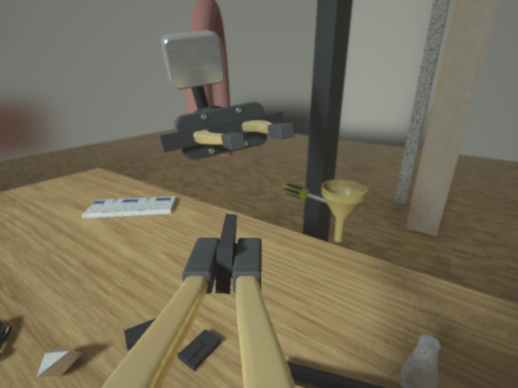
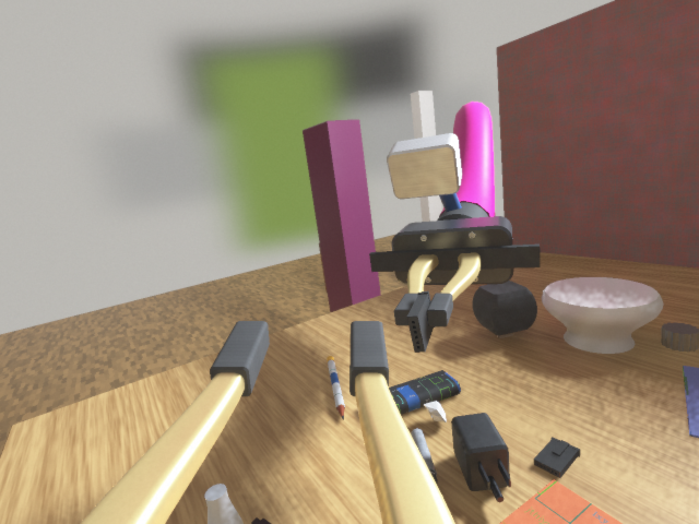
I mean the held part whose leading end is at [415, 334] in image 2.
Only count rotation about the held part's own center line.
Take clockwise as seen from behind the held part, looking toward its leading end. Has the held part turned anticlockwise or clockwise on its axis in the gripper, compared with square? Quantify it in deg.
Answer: clockwise, 5.2°
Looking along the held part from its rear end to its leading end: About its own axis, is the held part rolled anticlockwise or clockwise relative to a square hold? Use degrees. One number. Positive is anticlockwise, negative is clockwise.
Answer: -5.2
